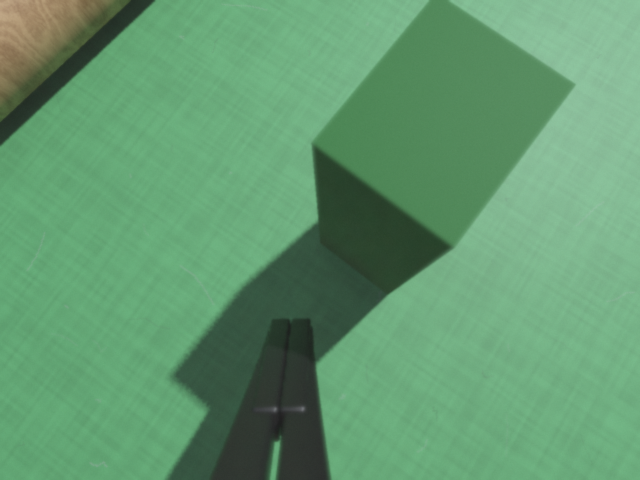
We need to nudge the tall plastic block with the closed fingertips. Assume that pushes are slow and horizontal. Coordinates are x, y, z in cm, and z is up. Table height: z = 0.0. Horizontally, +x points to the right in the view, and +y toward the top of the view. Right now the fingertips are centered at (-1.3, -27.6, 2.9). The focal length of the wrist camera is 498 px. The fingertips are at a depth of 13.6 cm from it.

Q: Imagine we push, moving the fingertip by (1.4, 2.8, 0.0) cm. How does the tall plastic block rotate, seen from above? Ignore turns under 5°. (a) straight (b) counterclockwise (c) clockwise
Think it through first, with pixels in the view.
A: The push goes from (291, 331) to (343, 230).
In the view, it goes mostly up.
The center of mass is at (404, 190). Projected to the push's height, it's at (396, 206).
The push's line passes left of the center of mass.
Pushing up, left of the center of mass, turns it clockwise.
Answer: c

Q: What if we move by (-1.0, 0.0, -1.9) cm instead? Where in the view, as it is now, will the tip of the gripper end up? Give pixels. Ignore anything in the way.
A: (262, 332)

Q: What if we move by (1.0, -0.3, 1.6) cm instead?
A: (328, 344)
